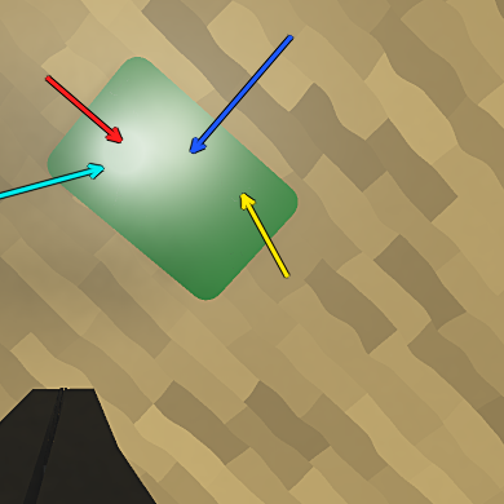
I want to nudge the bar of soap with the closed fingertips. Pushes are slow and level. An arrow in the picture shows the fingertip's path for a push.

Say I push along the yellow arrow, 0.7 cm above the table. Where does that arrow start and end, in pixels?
From [286, 275] to [243, 196]

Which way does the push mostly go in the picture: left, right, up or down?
up

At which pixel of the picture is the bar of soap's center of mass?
[169, 181]

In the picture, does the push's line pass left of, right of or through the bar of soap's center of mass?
Right of it

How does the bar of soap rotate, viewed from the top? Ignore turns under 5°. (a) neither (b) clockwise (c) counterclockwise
c
